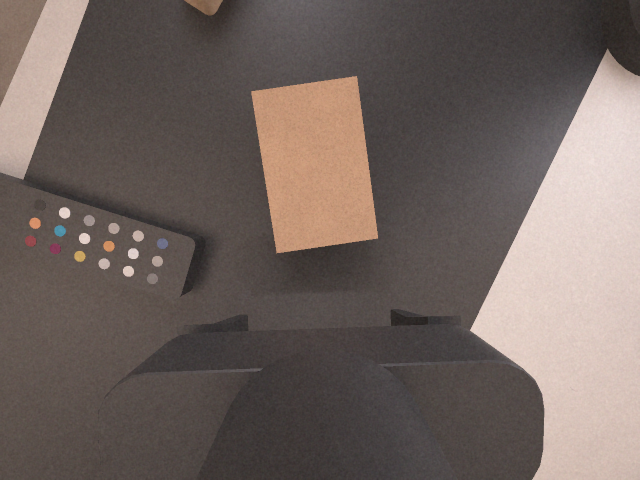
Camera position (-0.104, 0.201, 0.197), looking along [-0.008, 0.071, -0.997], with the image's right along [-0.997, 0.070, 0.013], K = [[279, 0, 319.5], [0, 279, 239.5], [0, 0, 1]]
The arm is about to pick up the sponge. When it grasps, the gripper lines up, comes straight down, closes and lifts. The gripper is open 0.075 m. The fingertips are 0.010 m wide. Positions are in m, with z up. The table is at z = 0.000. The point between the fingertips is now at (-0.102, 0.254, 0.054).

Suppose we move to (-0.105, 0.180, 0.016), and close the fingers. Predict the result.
It's held firmly, and lifts cleanly.

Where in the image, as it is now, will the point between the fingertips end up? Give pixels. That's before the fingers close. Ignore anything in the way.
(316, 187)

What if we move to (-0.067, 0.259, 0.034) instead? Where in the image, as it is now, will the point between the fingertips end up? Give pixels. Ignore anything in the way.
(261, 322)

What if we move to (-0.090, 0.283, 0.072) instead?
(299, 397)
